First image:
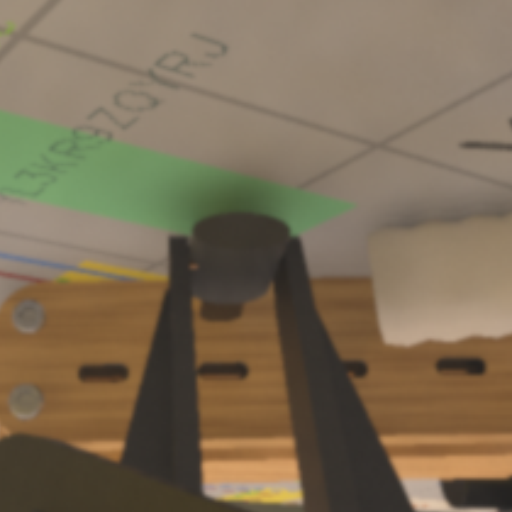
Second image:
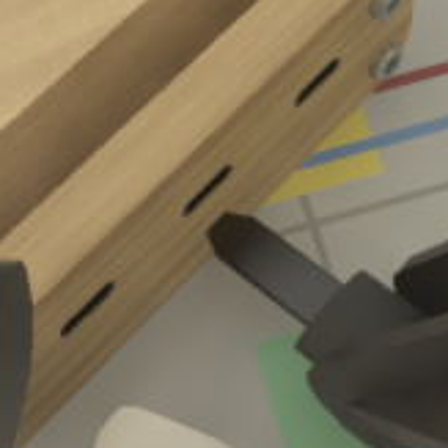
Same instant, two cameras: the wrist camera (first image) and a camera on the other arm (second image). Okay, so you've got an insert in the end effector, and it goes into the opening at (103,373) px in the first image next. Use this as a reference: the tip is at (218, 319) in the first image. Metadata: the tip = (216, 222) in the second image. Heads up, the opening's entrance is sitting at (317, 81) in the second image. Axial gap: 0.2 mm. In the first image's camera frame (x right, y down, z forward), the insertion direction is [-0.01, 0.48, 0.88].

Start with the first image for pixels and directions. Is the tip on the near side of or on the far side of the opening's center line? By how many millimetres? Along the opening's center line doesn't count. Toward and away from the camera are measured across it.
Far side, 9.9 mm
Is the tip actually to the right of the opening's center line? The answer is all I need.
Yes
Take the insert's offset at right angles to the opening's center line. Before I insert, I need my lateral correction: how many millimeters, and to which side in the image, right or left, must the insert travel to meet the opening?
15.6 mm, left
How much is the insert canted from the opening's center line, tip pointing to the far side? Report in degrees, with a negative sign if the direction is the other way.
1
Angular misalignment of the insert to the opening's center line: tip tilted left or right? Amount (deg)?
Right, 1 degree
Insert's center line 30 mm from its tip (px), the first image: (236, 250)
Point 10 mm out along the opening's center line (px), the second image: (389, 134)
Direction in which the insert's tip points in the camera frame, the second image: [-0.77, -0.53, 0.36]
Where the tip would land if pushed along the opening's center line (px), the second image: (215, 221)
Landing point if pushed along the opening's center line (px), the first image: (218, 320)
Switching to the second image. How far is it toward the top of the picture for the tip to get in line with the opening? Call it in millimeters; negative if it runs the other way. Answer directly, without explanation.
18.4
